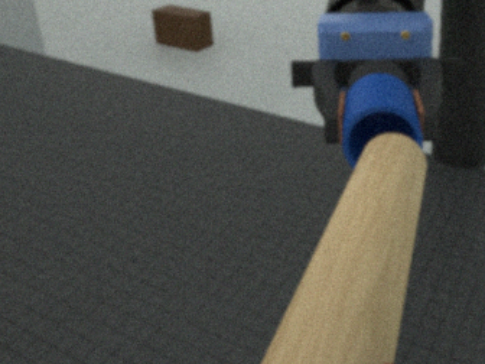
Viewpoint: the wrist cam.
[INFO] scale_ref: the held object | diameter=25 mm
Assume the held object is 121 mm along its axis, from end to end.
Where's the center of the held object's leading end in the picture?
(393, 164)
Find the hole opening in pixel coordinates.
(382, 143)
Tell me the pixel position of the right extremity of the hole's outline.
(417, 139)
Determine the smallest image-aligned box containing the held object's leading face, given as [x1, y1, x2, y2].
[361, 133, 426, 193]
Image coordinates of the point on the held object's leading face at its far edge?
(396, 193)
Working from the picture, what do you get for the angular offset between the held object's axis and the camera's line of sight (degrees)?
26°
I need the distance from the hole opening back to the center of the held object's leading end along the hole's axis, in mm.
12 mm
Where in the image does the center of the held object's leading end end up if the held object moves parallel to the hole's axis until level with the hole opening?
(391, 149)
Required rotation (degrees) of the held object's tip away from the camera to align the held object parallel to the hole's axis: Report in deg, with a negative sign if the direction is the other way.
-4
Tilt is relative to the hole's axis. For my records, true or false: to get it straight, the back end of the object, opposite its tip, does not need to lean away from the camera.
False
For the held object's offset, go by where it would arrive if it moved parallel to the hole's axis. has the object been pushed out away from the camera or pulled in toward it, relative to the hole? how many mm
pushed out away from the camera, 3 mm
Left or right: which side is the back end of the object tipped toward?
Left
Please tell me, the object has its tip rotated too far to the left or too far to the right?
Too far to the right.
